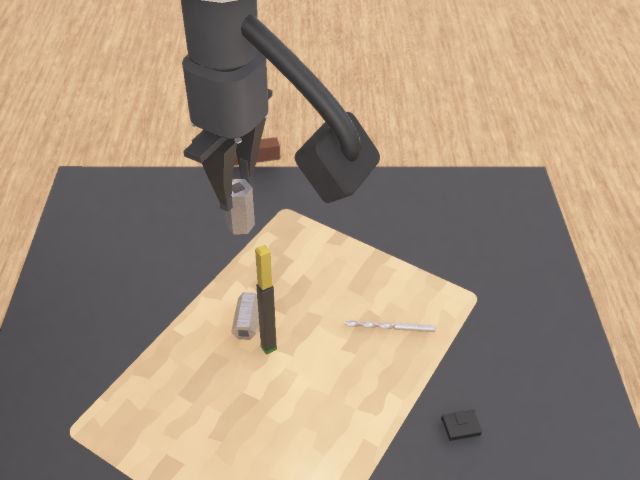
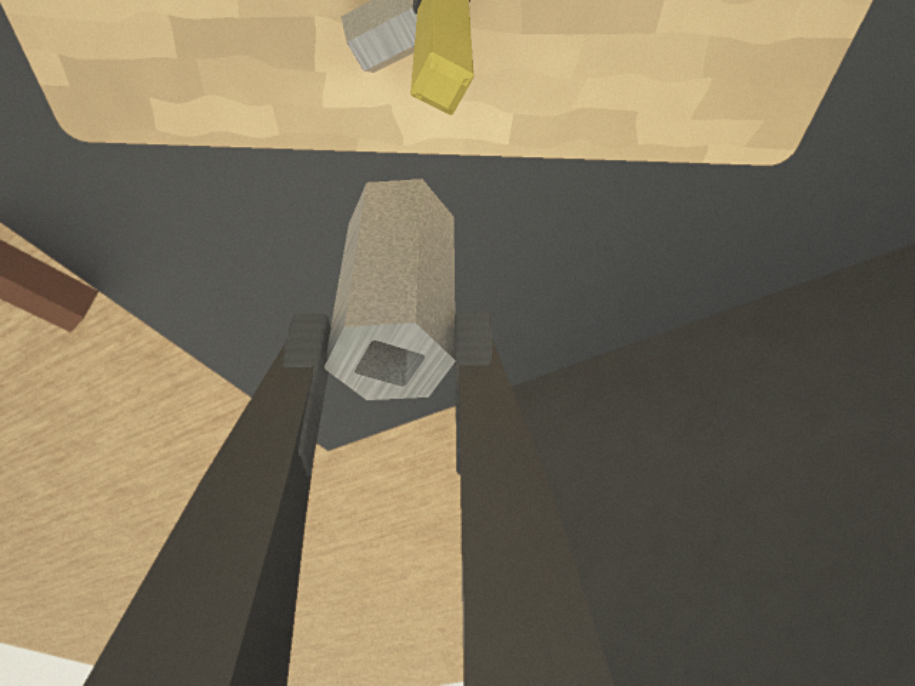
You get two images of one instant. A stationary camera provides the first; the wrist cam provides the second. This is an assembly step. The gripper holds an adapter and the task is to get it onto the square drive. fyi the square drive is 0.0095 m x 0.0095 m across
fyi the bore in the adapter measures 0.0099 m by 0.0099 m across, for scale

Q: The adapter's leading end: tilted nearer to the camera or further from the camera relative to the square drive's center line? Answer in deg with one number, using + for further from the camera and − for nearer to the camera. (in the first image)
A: 0
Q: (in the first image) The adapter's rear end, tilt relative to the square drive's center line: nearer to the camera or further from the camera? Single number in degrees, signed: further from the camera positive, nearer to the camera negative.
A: 0
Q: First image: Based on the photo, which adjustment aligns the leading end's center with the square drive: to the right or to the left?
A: Right
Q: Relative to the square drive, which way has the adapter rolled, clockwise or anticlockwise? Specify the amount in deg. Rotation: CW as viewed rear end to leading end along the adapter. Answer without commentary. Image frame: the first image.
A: 2° anticlockwise
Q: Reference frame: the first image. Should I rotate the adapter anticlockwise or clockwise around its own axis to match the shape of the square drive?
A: Clockwise
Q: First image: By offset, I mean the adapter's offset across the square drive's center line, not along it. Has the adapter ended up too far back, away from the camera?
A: Yes
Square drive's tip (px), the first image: [262, 248]
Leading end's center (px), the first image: [240, 225]
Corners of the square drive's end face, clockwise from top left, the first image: [256, 247], [264, 243], [269, 249], [260, 253]
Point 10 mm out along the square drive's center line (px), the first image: [262, 240]
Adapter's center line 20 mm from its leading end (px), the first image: [238, 207]
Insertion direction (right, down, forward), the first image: [-0.02, 0.69, 0.72]
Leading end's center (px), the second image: [401, 219]
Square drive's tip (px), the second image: [441, 89]
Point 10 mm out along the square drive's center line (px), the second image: [441, 115]
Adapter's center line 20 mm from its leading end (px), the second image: [396, 281]
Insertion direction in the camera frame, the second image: [-0.01, -0.75, 0.66]
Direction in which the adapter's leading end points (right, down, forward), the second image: [-0.01, -0.75, 0.66]
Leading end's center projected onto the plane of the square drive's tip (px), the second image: [402, 208]
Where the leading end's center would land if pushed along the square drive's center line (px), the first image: [240, 229]
